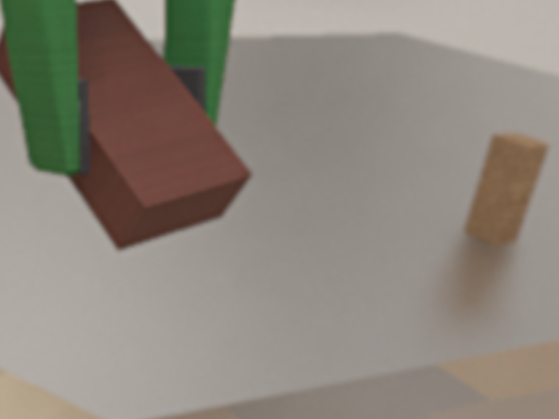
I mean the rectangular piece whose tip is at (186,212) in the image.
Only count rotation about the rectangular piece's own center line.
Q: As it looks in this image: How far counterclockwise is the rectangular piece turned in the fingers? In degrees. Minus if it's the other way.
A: +5
